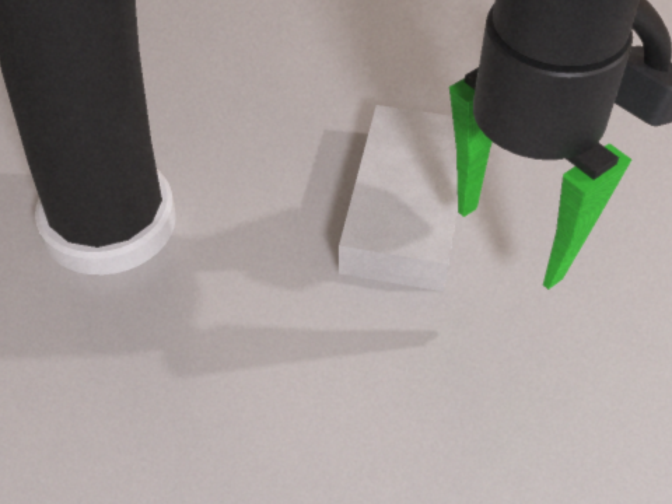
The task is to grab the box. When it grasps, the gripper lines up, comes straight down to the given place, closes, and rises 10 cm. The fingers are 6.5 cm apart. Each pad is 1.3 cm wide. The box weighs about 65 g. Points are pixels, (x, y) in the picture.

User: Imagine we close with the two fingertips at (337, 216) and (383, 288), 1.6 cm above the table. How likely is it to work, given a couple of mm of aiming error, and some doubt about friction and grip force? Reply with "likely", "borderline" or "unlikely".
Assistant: unlikely
